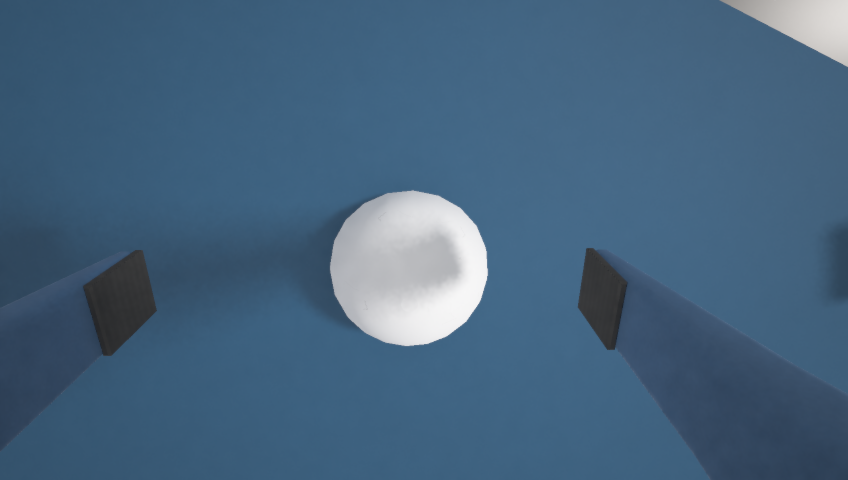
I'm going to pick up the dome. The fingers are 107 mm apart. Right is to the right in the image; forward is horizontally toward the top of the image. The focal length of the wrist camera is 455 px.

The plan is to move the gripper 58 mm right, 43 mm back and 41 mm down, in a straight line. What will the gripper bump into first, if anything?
The dome

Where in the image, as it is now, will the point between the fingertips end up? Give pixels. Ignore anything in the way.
(540, 331)

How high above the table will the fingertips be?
8 mm

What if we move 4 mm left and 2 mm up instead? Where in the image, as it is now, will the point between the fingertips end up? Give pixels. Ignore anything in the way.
(353, 283)
